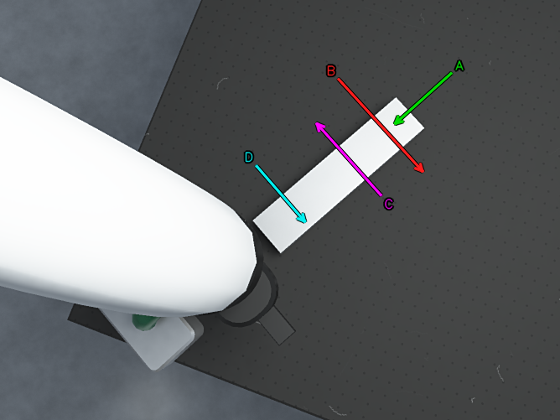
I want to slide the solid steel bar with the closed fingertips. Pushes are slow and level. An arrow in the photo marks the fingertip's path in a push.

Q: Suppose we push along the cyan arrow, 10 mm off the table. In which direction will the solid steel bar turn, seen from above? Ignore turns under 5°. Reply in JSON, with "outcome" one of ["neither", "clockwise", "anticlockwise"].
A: {"outcome": "anticlockwise"}
